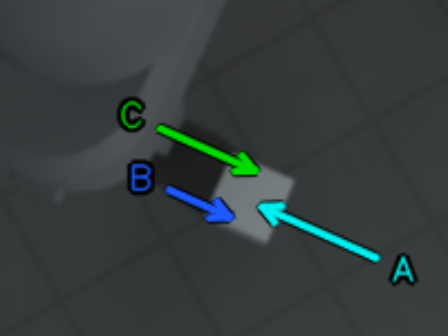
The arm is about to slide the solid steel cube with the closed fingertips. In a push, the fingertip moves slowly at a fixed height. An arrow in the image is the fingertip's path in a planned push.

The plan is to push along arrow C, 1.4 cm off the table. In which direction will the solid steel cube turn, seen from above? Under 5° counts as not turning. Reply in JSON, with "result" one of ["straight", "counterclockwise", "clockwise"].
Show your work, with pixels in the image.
The push goes from (160, 128) to (254, 170).
In the image, it goes mostly right.
The center of mass is at (249, 201).
The push's line passes above the center of mass.
Pushing right, above the center of mass, turns it clockwise.
Answer: {"result": "clockwise"}
